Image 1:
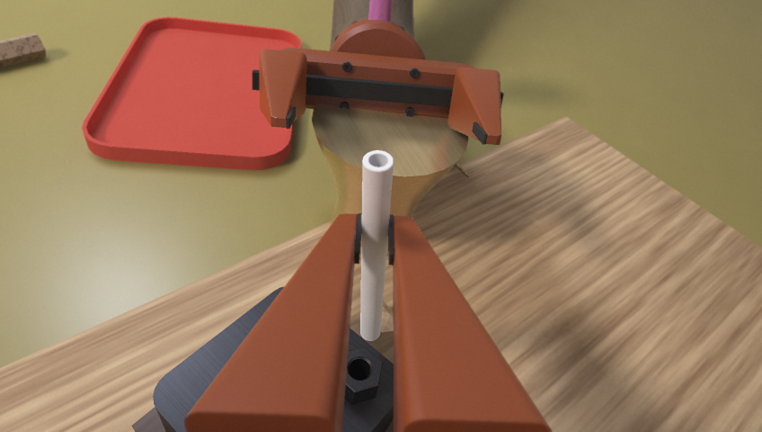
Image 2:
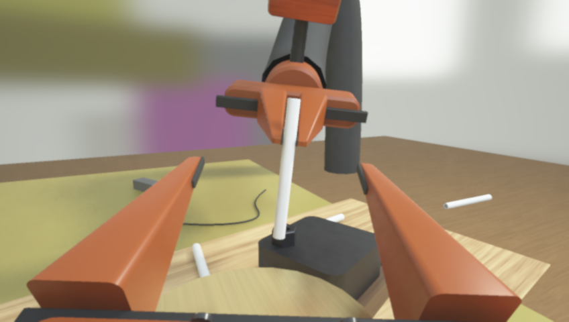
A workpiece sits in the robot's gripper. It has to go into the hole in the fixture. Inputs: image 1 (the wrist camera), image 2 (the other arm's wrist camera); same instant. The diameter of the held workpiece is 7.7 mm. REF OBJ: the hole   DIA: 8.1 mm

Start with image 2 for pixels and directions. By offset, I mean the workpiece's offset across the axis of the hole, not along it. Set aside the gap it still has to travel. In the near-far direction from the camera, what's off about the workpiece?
It's too near the camera.
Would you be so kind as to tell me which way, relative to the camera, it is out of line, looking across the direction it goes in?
Toward the camera
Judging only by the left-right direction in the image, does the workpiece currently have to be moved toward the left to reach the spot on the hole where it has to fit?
No
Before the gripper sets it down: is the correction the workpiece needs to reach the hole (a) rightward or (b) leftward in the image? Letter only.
a
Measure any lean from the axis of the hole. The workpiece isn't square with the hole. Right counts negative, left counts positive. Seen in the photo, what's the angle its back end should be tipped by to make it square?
6°
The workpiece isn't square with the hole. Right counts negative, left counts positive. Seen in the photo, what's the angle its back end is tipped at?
-6°
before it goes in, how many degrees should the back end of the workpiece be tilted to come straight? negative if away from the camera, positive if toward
+3°
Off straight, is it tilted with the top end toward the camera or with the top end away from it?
Top away
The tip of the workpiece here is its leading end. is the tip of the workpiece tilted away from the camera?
no
